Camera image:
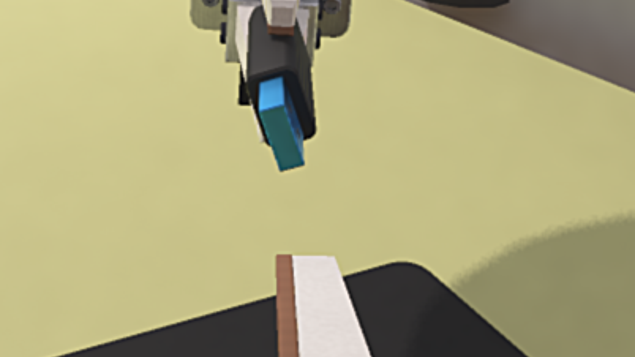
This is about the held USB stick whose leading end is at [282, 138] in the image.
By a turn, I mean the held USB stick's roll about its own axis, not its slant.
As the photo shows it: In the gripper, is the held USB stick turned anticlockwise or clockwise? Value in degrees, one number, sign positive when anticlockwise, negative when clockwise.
21

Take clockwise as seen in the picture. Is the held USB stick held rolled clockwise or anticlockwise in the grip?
anticlockwise

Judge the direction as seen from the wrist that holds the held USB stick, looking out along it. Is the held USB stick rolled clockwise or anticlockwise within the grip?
clockwise

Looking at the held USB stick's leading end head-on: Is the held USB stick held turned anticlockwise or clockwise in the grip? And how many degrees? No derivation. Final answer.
anticlockwise, 21°
